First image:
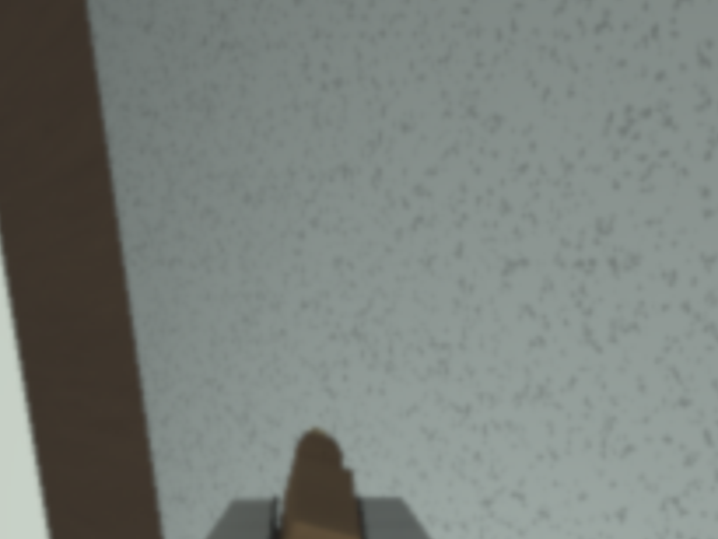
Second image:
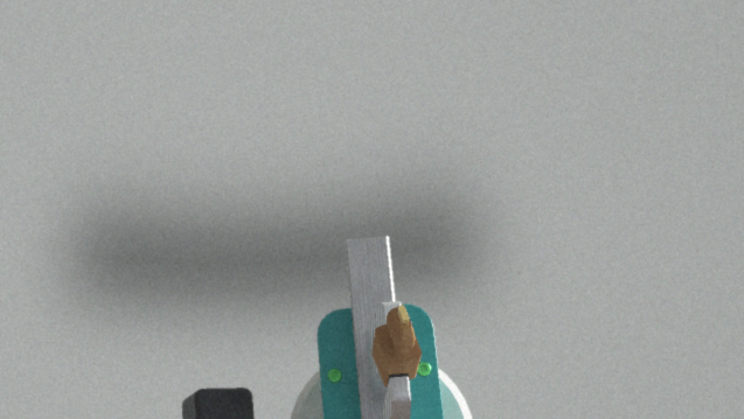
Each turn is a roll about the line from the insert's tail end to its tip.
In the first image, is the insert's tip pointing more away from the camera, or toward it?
away
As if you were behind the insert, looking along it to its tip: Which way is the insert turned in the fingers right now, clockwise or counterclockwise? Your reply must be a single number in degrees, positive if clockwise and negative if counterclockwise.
16
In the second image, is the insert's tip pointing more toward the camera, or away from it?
toward
